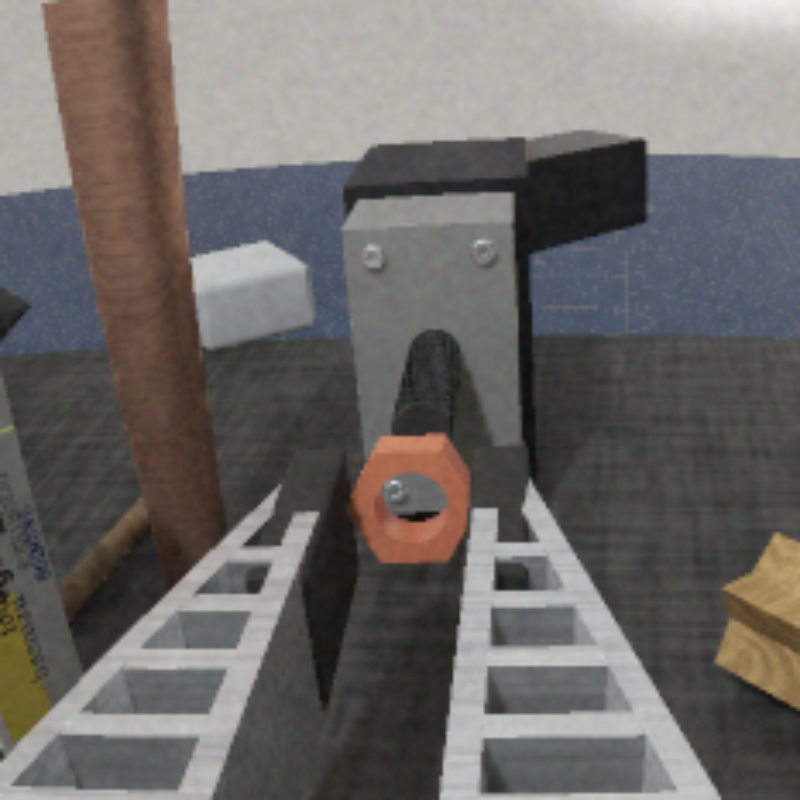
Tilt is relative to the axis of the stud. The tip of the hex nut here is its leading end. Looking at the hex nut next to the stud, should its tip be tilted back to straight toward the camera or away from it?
Its tip should be tilted back toward the camera.
